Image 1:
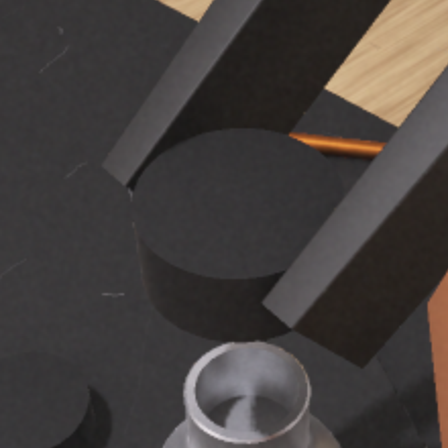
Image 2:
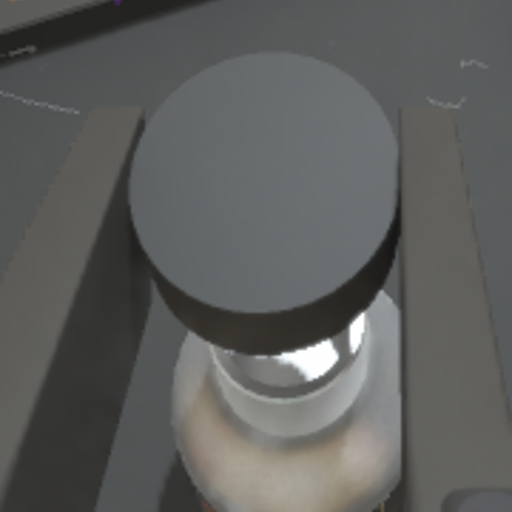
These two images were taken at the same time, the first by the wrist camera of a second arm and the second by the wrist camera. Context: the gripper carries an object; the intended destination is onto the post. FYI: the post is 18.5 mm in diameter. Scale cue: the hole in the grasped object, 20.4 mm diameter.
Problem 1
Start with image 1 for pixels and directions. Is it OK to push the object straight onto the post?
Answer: Yes. It's lined up and straight, so slide it straight on.
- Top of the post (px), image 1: [246, 388]
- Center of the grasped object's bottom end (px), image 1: [240, 266]
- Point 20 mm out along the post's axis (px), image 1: [242, 299]
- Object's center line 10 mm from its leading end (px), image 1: [238, 209]
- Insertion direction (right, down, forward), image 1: [0.06, 0.60, 0.80]
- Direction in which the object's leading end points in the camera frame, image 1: [0.06, 0.60, 0.79]
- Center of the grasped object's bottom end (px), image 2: [273, 223]
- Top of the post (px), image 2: [286, 315]
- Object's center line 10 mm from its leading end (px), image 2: [266, 180]
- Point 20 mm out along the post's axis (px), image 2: [275, 246]
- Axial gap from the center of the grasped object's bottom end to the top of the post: 26 mm
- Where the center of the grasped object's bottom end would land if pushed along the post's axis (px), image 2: [288, 316]
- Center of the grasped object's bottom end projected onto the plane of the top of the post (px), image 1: [246, 387]
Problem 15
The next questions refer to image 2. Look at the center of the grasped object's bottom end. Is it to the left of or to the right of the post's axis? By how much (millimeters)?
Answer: 0 mm
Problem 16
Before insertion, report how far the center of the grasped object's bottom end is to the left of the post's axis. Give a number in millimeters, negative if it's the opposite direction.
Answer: 0
